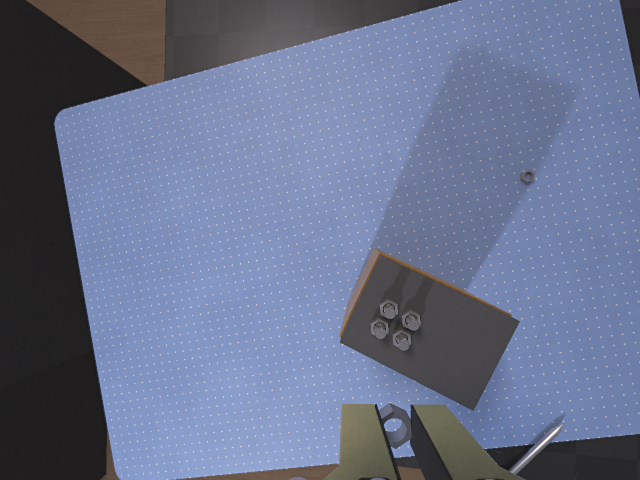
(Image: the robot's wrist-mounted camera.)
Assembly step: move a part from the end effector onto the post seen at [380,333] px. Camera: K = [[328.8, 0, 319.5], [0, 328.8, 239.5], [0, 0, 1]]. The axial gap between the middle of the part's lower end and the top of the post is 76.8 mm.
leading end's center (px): (390, 420)
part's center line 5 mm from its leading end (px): (394, 429)
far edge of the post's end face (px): (381, 338)
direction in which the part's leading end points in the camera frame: [0.01, -0.01, 1.00]
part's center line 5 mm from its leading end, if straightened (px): (392, 429)
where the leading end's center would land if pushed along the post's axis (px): (379, 341)

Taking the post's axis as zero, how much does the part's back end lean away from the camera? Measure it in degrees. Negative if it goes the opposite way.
+1

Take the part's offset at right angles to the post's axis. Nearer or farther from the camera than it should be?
farther

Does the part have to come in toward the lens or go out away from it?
in
